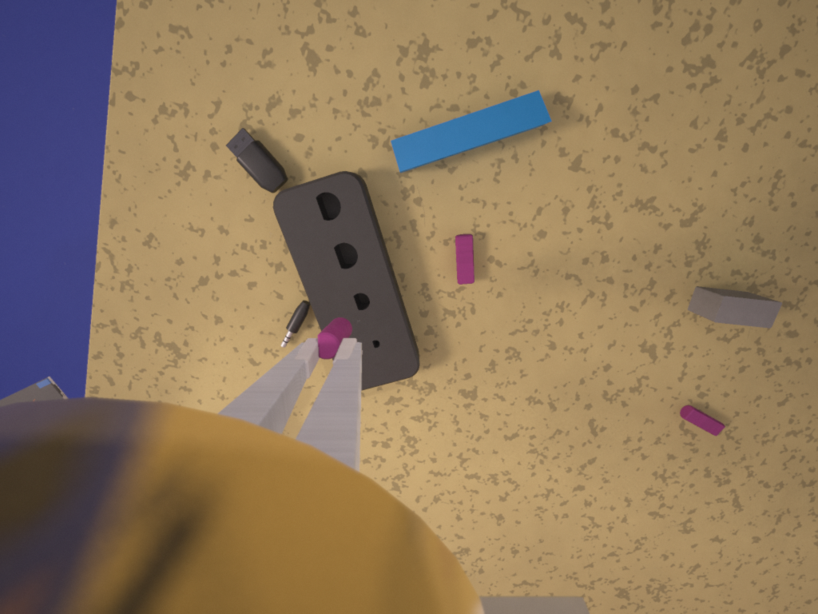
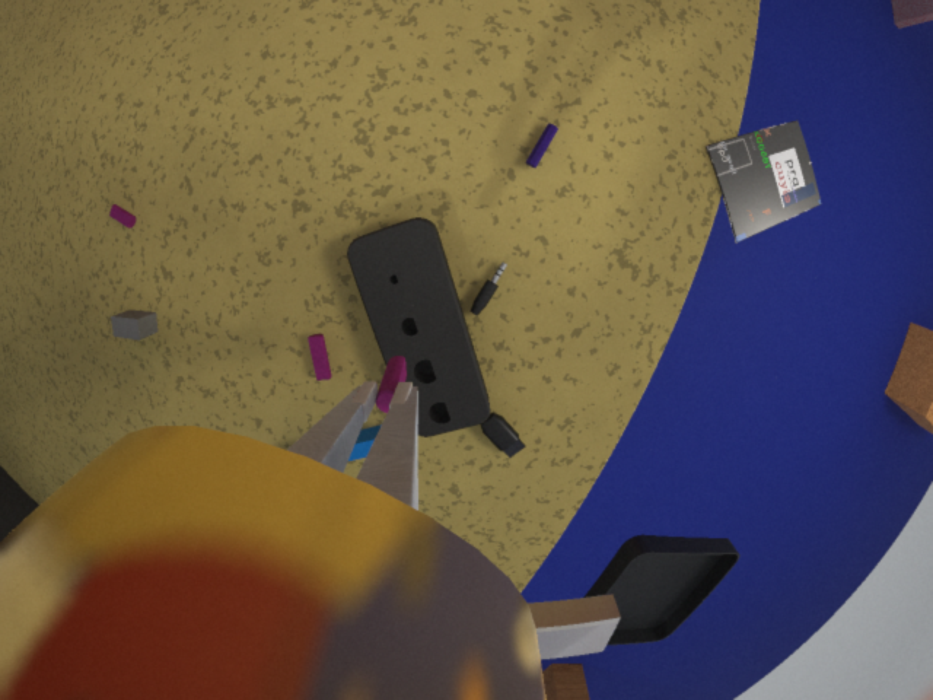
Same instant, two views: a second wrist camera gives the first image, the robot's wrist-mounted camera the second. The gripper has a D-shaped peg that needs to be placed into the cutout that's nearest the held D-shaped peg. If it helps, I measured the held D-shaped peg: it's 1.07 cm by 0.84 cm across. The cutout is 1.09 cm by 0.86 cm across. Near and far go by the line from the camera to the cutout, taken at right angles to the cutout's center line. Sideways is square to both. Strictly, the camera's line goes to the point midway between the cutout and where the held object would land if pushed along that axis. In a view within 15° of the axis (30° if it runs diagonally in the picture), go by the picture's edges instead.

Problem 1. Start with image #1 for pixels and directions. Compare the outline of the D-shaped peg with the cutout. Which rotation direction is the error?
Clockwise

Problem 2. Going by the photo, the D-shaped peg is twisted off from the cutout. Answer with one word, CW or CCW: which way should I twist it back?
CCW

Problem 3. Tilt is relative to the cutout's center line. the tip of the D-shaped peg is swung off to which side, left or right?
right

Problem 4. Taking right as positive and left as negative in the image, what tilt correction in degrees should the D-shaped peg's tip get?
-4°

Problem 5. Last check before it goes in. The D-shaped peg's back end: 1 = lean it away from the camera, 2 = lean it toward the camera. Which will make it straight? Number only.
1

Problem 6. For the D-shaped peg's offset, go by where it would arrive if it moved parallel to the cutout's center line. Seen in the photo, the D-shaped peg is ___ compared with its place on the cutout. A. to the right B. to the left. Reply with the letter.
B

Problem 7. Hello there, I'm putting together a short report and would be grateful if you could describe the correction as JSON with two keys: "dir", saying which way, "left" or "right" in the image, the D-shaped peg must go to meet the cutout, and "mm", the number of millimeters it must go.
{"dir": "right", "mm": 3.7}

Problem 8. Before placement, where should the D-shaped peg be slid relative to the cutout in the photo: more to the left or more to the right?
It should be slid more to the right.

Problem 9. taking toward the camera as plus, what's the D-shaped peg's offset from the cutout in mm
+2.5 mm

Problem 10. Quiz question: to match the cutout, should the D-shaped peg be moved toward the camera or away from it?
Away from it

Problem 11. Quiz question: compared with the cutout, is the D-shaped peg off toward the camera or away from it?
Toward it
